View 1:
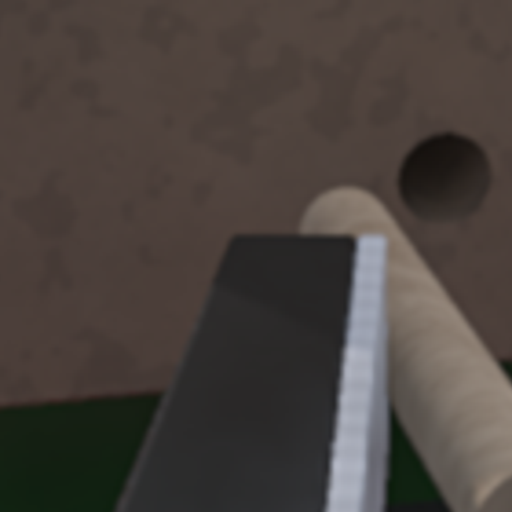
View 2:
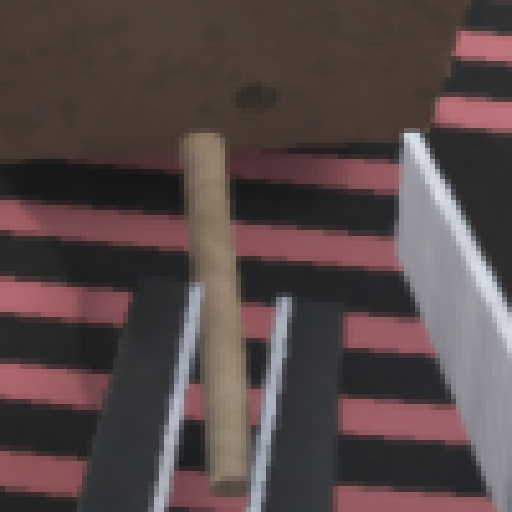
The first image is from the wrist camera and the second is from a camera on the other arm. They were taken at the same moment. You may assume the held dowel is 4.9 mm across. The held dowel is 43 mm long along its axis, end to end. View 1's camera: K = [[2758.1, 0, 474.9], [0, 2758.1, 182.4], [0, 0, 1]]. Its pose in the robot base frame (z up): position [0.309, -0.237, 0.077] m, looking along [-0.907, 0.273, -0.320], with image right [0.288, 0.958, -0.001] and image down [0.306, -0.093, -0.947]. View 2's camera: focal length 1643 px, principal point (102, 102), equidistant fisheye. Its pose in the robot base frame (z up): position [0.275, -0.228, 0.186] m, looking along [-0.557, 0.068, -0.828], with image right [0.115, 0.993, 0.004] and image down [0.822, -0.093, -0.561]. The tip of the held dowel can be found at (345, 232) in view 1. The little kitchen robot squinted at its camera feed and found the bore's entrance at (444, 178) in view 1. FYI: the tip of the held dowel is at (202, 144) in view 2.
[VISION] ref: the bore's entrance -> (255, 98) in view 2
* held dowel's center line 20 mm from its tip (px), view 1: (418, 346)
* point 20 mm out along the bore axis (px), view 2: (274, 248)
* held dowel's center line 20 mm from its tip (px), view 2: (216, 293)
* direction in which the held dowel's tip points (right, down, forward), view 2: [-0.04, -0.79, 0.62]
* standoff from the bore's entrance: 5.6 mm
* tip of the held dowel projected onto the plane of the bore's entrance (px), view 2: (197, 104)
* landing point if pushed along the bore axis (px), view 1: (325, 199)
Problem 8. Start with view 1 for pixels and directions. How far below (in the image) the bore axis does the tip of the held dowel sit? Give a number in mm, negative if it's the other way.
0.7
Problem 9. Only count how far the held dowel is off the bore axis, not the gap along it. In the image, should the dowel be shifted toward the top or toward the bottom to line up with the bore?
Toward the top
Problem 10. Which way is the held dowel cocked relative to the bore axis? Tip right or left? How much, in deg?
1° right
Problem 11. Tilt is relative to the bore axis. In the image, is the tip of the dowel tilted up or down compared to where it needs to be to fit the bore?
down
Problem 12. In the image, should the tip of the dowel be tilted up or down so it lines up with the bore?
up
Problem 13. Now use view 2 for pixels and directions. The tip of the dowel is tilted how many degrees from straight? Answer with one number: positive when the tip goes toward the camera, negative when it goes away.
-4°
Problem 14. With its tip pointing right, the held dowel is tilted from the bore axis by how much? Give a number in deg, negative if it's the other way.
0
